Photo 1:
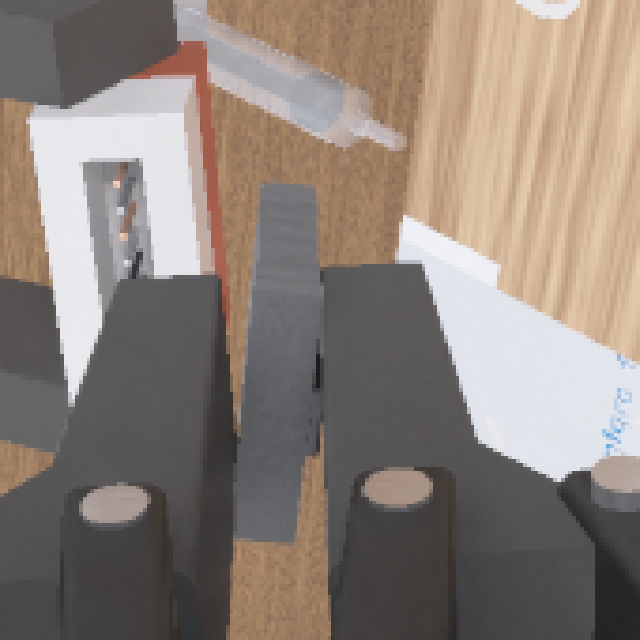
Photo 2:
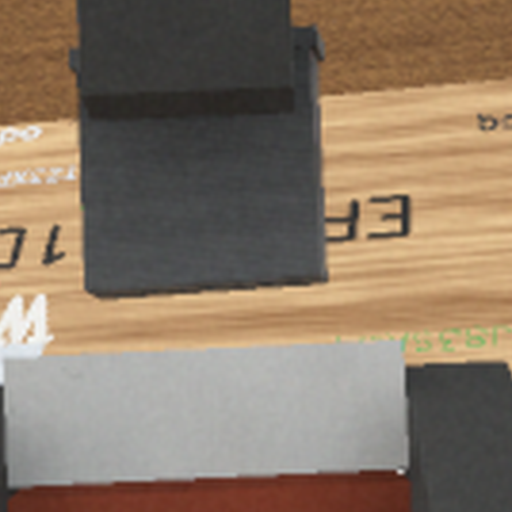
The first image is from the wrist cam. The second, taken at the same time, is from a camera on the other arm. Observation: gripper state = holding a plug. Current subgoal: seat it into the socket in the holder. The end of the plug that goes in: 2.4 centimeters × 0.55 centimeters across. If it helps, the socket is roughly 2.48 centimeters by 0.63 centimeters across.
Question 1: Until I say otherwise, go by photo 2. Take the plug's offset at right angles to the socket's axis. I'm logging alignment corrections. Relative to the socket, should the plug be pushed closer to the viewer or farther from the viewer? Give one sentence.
It should be pushed closer to the viewer.
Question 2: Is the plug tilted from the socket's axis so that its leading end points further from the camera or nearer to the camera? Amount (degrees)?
Nearer, 2.7°
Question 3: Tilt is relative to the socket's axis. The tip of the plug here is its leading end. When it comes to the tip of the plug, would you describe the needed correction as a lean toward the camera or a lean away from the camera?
Away
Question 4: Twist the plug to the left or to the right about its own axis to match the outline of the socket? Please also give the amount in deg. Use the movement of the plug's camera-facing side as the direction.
Right, 9.4°
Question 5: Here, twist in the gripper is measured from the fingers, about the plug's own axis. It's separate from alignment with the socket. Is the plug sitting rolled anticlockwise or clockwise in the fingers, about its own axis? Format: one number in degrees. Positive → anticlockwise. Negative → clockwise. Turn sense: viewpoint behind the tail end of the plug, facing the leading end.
-9.4
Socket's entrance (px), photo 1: (124, 268)
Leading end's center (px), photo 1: (277, 291)
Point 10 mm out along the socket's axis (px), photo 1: (110, 311)
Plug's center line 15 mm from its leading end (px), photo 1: (276, 364)
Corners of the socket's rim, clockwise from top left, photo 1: (80, 161), (141, 158), (166, 368), (109, 370)
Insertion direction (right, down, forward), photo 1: [0.02, -0.44, 0.90]
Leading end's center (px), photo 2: (206, 288)
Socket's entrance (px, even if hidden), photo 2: (207, 355)
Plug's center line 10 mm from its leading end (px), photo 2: (203, 191)
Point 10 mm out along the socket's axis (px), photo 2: (202, 246)
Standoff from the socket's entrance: 8.0 mm
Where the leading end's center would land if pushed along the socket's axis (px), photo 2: (210, 368)
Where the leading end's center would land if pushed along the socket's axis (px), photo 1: (282, 257)
